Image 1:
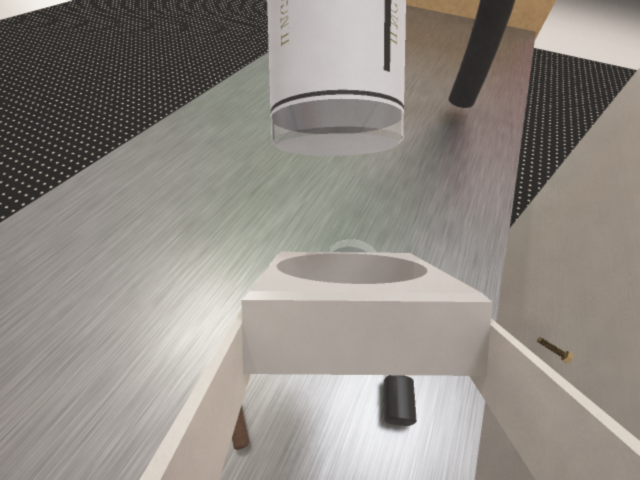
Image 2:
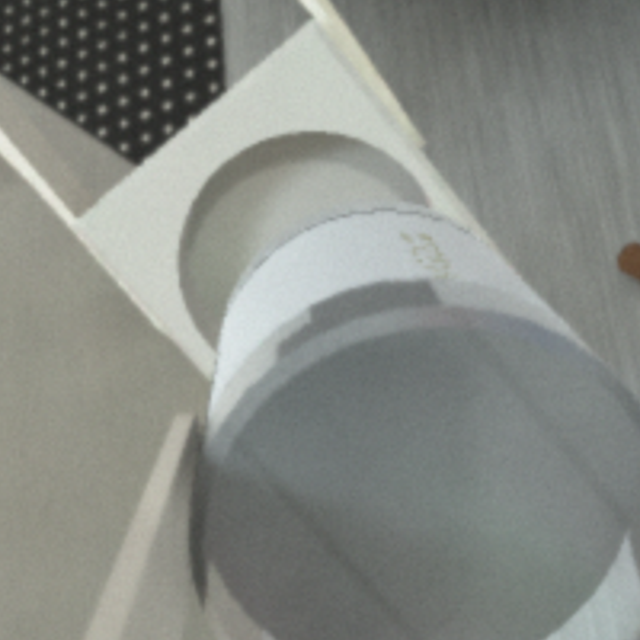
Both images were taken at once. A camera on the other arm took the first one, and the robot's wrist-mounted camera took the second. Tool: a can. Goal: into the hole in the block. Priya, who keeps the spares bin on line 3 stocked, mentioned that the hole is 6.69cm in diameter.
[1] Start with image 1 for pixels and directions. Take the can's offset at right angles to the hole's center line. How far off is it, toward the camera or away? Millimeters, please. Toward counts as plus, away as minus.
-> -9 mm
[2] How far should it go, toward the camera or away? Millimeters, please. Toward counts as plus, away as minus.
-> +9 mm
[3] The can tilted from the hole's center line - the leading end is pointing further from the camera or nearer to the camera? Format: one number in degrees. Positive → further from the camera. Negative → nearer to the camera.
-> 0
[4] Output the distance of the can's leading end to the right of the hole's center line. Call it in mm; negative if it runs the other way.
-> -7
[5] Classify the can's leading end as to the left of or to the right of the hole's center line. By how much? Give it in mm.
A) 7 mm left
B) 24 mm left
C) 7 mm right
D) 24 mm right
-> A
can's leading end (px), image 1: (336, 146)
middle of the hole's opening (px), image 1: (350, 265)
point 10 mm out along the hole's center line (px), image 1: (350, 243)
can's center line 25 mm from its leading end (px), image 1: (336, 90)
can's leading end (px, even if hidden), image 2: (373, 348)
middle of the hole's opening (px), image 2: (311, 266)
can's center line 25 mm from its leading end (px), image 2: (386, 392)
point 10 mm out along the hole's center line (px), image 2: (312, 276)
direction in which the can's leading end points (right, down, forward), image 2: [-0.01, -0.25, 0.97]
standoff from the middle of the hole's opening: 54 mm
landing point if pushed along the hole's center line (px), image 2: (356, 279)
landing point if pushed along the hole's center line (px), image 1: (334, 260)
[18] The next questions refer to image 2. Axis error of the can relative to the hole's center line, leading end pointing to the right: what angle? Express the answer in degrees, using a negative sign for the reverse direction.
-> -1
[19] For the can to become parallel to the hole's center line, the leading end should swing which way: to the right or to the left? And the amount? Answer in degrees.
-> 1 degree right
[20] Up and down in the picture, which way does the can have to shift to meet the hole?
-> Up
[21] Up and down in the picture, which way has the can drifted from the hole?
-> Down
